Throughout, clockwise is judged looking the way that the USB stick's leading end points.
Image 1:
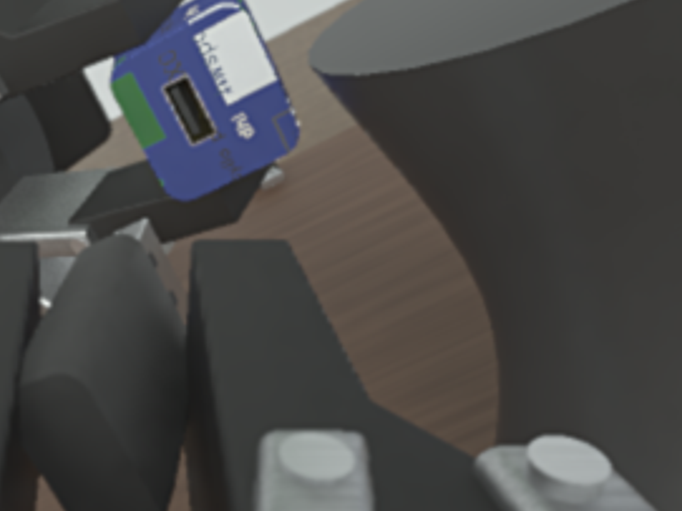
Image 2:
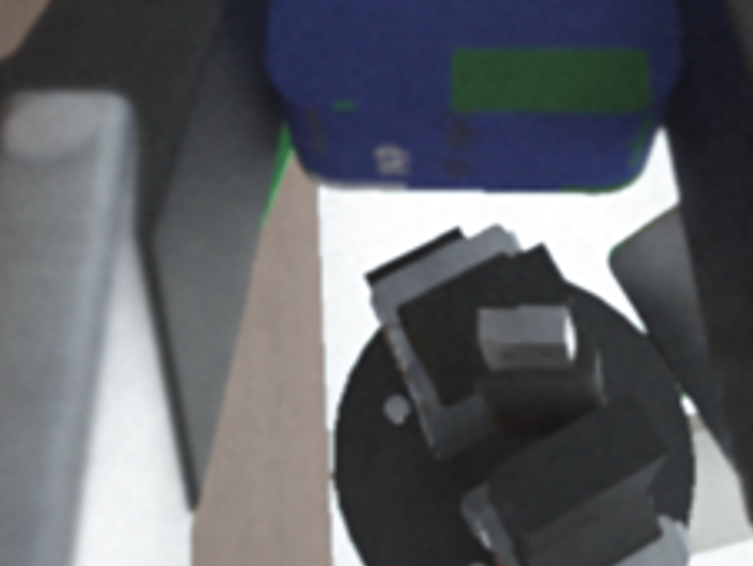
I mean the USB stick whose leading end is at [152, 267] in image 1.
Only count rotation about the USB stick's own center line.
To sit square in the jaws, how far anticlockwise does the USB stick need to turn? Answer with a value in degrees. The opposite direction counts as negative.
-28.4
